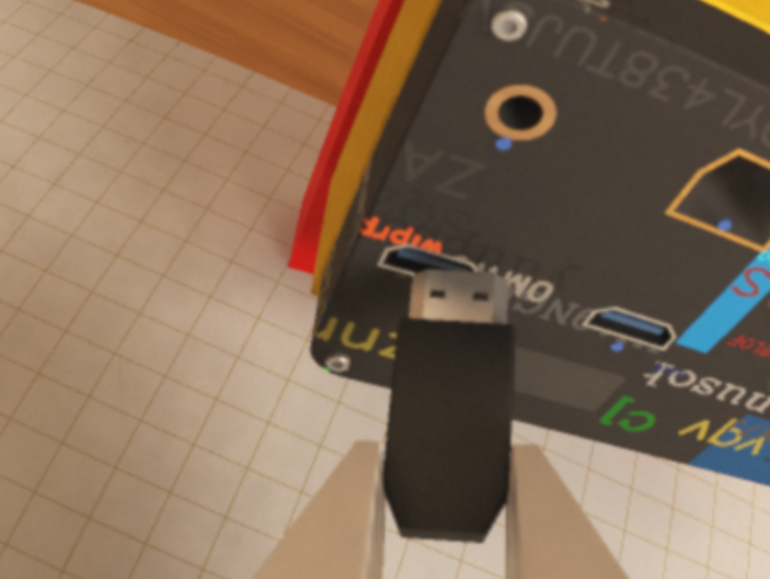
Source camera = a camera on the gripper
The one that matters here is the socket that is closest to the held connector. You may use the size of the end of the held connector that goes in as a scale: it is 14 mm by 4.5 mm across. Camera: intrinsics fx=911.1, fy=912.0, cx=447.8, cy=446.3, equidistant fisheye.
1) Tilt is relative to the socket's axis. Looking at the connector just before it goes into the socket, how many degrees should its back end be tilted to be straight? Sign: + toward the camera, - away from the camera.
+11°

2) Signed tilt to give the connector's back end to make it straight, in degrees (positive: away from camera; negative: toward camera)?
-11°

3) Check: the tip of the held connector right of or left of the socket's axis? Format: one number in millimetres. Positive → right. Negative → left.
+4

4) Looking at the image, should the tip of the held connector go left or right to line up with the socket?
Left

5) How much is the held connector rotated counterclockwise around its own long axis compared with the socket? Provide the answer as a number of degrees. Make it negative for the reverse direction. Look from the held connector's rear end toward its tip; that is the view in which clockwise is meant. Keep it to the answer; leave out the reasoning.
+20

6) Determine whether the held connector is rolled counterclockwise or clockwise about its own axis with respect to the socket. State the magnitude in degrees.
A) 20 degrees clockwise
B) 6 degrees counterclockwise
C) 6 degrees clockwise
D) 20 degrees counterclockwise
D

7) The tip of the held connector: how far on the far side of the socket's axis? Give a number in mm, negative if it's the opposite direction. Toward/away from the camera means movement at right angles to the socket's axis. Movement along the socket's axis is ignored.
-1

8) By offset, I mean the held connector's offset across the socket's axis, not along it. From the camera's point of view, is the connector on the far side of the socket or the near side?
The near side

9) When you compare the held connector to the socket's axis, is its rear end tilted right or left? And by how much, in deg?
Left, 1 degree

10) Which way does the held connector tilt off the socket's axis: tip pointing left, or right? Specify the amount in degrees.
Right, 1 degree
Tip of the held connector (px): (460, 277)
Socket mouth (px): (433, 266)
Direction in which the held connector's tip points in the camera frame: [0.07, -0.94, 0.34]
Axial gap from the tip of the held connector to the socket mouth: 3 mm
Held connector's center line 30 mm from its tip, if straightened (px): (452, 452)
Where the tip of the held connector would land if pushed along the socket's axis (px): (461, 261)
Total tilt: 11 degrees
